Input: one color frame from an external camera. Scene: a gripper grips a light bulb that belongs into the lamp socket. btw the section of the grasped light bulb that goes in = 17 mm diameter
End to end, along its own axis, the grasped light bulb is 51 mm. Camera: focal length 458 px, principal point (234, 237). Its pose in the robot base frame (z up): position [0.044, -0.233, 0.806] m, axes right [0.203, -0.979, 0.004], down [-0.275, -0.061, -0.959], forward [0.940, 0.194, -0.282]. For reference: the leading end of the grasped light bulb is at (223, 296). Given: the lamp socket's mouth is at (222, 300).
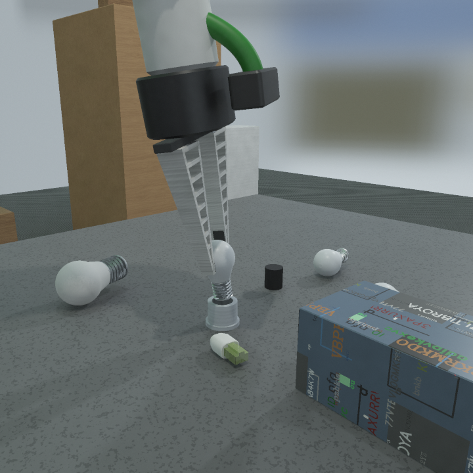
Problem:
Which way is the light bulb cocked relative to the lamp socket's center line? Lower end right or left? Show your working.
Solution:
Lower end at (223, 296)
50 mm back along its center line: (214, 242)
If it were straight, that would be at (223, 240)
The difference has a component of 9.0 px left
At about 1.22 px/mm, that's 9.0 / 1.22 = 7.4 mm
Its top leans asin(7.4 / 50) = 9° that way, so its lower end points right
So: Right
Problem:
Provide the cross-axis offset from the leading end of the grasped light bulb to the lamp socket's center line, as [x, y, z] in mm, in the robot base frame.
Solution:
[0.9, 1.0, 0.0]
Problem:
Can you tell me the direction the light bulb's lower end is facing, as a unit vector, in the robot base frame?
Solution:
[0.09, -0.13, -0.99]
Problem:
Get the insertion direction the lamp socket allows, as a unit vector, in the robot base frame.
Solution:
[0.00, 0.00, -1.00]
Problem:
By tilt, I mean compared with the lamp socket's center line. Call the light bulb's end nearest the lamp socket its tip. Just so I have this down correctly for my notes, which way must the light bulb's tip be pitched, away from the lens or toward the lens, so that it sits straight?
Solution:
Toward
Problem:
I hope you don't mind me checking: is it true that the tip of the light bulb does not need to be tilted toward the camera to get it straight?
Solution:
No
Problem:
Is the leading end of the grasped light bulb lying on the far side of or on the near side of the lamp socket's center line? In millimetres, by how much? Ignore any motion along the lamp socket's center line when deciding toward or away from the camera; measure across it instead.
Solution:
Near side, 1.1 mm
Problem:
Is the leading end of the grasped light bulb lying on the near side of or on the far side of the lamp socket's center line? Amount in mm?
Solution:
Near side, 1.1 mm
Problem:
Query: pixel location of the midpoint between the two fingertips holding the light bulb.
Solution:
(216, 264)
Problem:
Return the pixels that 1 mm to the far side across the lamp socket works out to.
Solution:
0.5
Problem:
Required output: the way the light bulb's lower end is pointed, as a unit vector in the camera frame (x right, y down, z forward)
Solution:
[0.14, 0.93, 0.34]
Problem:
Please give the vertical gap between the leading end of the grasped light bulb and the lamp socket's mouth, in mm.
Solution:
4.3 mm
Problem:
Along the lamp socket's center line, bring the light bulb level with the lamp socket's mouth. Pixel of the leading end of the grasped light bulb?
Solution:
(223, 301)
